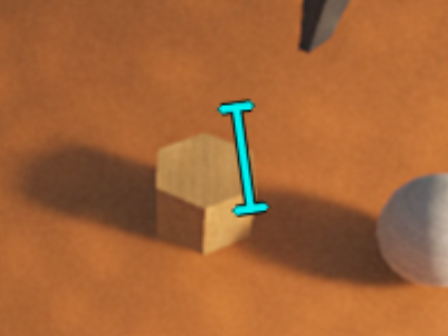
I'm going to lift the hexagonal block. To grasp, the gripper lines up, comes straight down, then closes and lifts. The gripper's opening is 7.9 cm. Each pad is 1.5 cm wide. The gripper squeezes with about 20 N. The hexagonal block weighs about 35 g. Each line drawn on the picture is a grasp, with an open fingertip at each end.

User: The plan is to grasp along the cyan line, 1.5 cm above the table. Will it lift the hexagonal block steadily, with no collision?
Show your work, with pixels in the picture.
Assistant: Open fingertips: [236, 107] and [250, 208]
Way in: a finger hits the hexagonal block at [255, 184].
Answer: No
